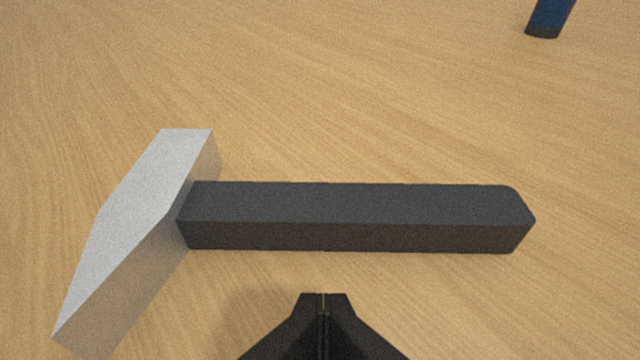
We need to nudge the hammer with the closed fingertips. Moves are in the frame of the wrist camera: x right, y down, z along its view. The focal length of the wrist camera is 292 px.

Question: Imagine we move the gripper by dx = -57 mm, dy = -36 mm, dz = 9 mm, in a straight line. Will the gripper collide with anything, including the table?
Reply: No.

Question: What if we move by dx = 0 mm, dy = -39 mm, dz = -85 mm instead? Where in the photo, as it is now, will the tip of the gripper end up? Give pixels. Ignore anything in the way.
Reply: (331, 348)

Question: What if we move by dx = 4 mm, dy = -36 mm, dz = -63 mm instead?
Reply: (348, 291)
